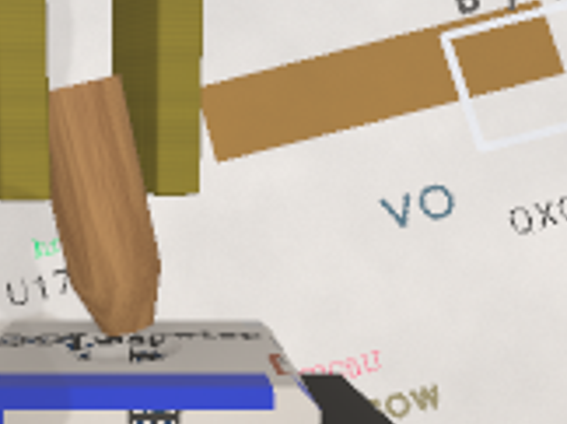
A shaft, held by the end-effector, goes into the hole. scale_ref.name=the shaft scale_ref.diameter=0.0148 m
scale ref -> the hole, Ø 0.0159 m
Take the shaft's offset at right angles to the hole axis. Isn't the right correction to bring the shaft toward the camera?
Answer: Yes
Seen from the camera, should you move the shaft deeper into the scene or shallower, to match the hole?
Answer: Shallower
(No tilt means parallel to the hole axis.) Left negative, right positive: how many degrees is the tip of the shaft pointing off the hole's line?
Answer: 13°
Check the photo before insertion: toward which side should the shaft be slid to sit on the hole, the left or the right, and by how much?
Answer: The left, 1.2 mm
